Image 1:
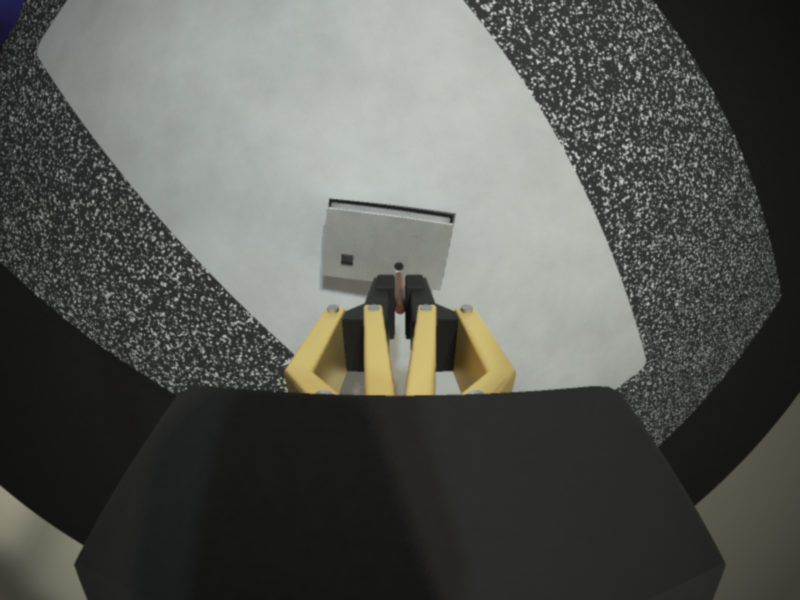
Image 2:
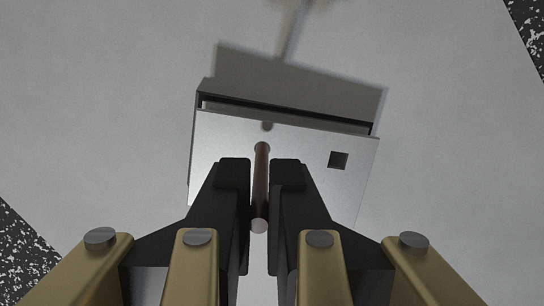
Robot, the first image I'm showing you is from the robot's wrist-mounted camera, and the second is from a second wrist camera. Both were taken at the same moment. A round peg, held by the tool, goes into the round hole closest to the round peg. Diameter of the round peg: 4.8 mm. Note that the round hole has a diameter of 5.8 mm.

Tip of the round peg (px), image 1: (398,276)
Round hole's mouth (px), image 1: (398,267)
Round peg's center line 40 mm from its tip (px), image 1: (399,302)
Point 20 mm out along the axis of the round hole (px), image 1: (398,280)
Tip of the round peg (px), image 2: (262,147)
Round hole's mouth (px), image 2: (262,148)
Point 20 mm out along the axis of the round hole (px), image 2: (262,168)
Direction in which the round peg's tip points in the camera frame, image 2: [0.00, -0.41, 0.91]
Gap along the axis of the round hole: 0.0068 m
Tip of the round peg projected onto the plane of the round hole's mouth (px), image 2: (262,141)
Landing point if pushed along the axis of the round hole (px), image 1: (398,271)
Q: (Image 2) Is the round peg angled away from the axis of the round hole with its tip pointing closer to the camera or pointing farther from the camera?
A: Closer
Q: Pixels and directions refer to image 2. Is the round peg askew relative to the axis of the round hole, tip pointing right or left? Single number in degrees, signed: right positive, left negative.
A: 1
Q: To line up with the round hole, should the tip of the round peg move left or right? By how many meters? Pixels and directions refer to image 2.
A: 0.0000 m
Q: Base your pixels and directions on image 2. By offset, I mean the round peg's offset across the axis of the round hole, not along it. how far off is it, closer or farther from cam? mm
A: closer, 3.0 mm
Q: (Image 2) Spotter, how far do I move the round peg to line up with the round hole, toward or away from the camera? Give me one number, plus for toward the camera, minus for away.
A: -3.0 mm
